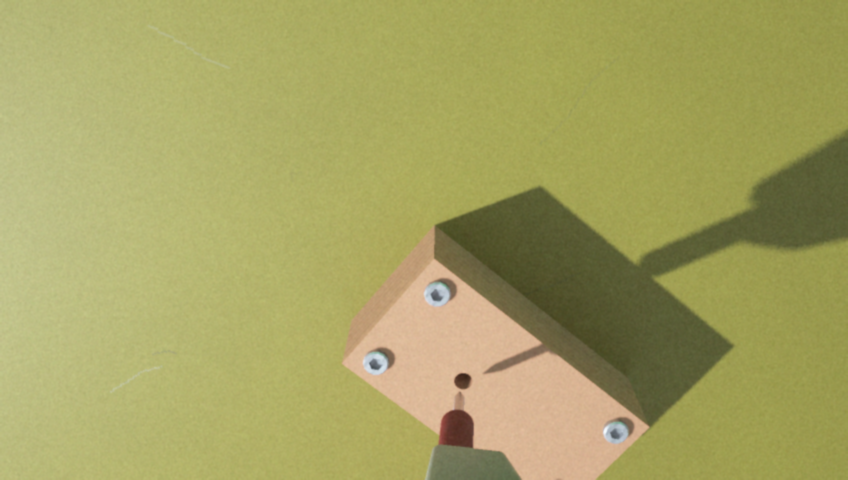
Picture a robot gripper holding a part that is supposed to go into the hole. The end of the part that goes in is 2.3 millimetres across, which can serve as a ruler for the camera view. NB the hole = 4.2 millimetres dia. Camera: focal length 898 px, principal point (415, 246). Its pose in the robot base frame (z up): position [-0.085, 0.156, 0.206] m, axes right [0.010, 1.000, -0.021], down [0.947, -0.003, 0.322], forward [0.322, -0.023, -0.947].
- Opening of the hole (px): (463, 381)
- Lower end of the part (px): (459, 392)
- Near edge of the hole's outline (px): (462, 372)
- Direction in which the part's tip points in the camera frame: [0.08, -0.24, 0.97]
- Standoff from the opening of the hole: 5 mm
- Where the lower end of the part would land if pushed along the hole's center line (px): (459, 381)
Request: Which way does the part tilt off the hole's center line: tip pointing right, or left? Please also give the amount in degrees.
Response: Right, 3°
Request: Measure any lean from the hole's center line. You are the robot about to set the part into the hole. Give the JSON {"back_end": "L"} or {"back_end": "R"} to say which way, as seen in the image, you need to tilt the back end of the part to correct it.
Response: {"back_end": "R"}
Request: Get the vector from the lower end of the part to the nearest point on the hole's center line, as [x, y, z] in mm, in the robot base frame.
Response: [0.0, 0.9, 0.0]
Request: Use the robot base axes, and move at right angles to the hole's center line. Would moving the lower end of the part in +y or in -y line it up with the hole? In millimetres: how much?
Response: +y, 1 mm
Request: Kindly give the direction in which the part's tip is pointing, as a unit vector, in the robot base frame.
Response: [0.08, 0.06, -0.99]
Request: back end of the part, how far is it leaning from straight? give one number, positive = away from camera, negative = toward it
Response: -5°
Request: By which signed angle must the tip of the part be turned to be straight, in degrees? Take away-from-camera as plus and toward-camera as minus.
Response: -5°
